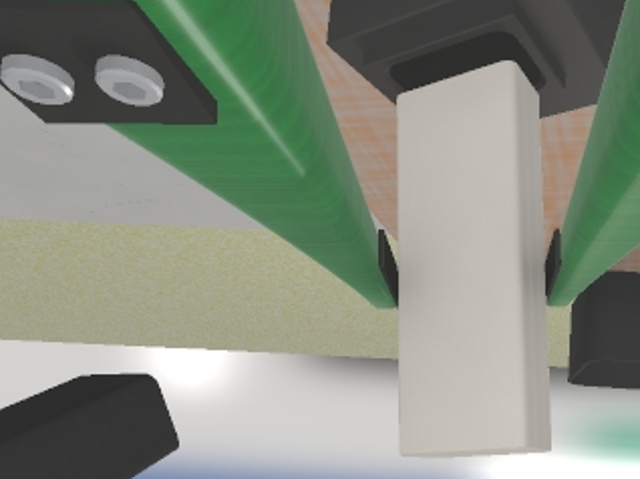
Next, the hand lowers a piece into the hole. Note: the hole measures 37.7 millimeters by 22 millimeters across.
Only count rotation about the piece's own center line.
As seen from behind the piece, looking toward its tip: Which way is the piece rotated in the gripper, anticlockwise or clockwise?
anticlockwise
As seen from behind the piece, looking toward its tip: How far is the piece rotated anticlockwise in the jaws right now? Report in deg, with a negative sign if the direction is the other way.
27.4
